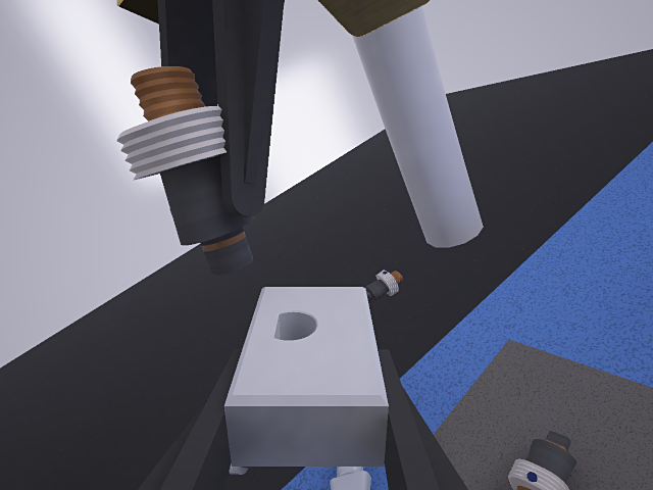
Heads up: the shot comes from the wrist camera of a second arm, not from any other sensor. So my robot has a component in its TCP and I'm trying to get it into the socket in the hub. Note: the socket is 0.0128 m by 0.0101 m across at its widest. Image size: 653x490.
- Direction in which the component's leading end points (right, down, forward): [0.27, 0.93, 0.26]
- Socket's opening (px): (291, 324)
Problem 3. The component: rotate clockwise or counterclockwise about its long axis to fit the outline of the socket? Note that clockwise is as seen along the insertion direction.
Counterclockwise
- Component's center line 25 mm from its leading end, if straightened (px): (224, 179)
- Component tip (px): (232, 266)
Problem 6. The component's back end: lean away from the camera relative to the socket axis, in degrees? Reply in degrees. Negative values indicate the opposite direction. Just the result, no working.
9.2
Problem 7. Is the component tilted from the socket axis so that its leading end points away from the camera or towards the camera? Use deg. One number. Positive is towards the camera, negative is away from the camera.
9.2
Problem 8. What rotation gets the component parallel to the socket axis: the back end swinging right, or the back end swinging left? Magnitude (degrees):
14.2 degrees right
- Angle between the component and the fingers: 24.0 degrees
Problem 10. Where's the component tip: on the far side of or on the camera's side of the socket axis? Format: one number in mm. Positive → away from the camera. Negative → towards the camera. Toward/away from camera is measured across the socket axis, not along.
20.2
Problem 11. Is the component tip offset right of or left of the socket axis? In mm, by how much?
14.3 mm left
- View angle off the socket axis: 56.7 degrees
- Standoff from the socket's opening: 8.0 mm
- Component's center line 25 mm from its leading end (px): (201, 181)
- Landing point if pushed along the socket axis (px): (235, 291)
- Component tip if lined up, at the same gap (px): (290, 296)
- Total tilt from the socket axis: 16.9 degrees
